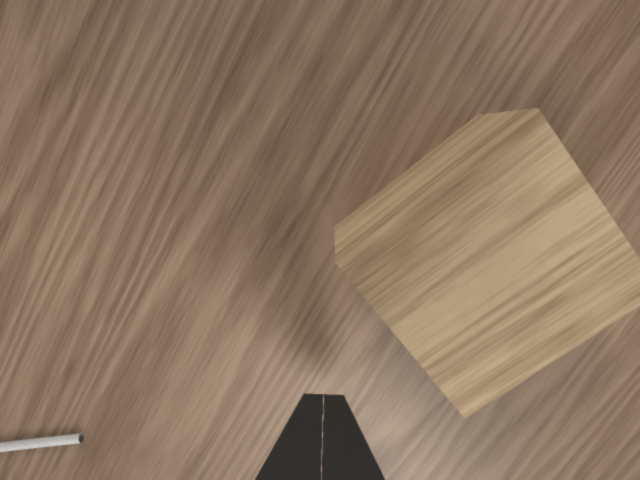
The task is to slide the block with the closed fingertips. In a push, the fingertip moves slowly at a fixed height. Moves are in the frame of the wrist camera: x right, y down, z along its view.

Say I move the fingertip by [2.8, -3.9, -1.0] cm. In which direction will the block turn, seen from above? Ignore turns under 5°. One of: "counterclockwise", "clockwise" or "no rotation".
no rotation

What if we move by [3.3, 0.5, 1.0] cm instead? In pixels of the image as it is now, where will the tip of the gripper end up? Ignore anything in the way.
[424, 418]
